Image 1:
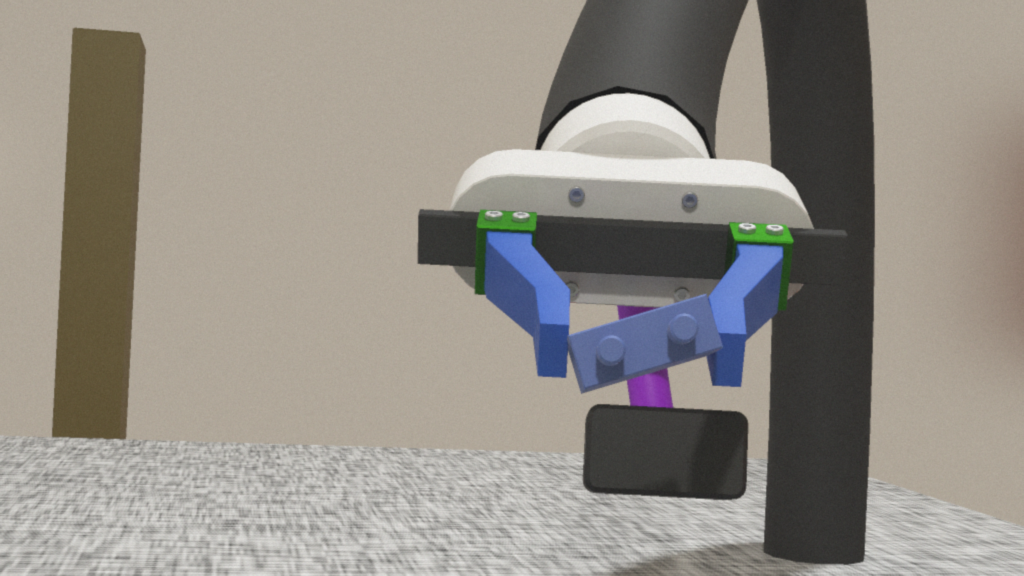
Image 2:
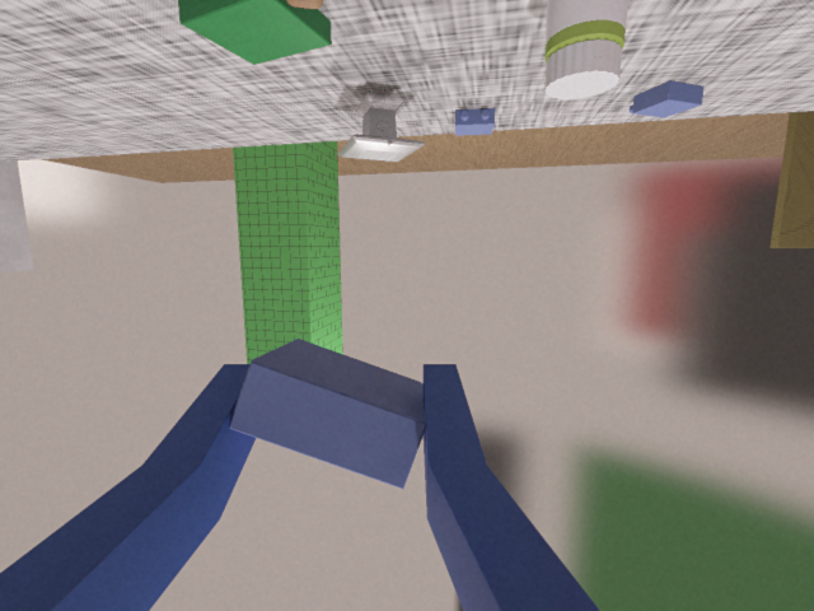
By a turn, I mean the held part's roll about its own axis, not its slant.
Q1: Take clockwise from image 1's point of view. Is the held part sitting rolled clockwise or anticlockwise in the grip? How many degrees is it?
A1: 19.7° anticlockwise
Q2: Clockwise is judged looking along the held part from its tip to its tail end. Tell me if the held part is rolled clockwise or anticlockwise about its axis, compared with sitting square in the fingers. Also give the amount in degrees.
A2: 19.7° anticlockwise
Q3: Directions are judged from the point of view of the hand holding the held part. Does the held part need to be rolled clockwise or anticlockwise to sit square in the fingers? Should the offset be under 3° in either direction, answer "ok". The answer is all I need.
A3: anticlockwise
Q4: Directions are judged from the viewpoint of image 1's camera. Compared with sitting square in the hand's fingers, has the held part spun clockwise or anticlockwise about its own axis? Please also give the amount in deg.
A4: 19.7° anticlockwise
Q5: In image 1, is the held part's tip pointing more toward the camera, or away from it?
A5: toward
